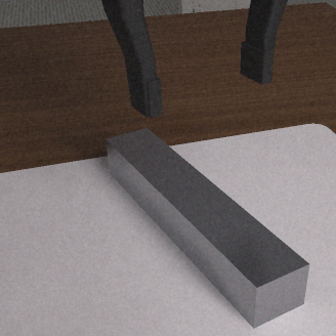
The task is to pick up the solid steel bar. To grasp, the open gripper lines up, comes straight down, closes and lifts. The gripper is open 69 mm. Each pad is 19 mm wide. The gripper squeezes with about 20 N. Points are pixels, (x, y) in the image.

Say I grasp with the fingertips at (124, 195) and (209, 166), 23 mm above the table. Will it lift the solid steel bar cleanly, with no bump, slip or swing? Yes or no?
No
